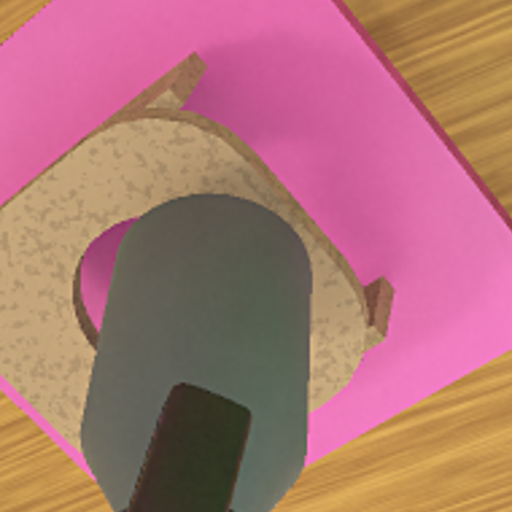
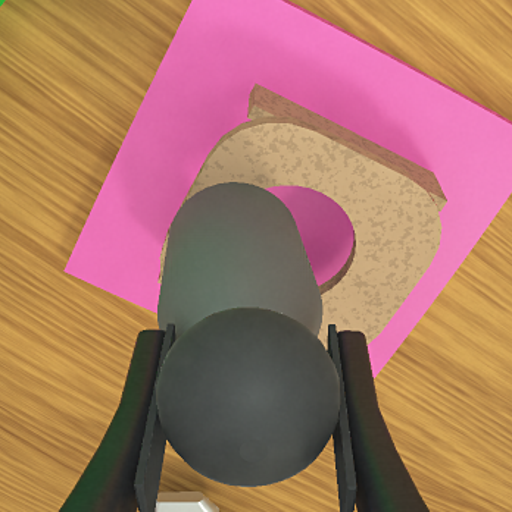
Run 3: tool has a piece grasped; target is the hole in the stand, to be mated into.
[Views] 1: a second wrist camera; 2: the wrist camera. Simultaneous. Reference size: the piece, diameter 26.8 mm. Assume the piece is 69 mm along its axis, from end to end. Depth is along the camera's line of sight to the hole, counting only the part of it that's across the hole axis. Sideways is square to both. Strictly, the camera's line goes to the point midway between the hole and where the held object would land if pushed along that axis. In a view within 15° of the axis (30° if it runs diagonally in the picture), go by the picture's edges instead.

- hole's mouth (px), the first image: (170, 306)
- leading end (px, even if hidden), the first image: (213, 273)
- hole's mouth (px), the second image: (287, 247)
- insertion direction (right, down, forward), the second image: [0.00, -0.36, 0.93]
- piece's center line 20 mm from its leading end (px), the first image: (201, 372)
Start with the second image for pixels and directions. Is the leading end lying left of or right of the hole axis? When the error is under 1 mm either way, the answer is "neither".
left
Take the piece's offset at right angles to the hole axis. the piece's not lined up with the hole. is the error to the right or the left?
to the left
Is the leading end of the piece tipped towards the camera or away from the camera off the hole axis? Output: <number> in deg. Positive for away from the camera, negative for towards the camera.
10
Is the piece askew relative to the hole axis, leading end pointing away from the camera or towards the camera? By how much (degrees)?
away, 10 deg
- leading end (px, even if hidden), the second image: (233, 244)
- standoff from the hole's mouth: 5.2 mm
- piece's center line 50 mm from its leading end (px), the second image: (245, 369)
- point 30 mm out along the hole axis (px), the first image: (116, 429)
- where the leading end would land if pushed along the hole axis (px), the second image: (234, 231)
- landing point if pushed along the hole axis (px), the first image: (221, 255)
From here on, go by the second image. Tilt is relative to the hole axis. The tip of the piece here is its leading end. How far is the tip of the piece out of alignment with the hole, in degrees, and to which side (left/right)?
4 degrees, left
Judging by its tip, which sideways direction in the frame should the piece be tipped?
Right
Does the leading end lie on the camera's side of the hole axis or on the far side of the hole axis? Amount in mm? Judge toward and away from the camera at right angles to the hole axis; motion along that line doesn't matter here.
camera's side, 3.4 mm
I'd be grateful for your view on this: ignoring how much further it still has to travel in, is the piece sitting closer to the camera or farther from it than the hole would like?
closer
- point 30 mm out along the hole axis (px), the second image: (290, 332)
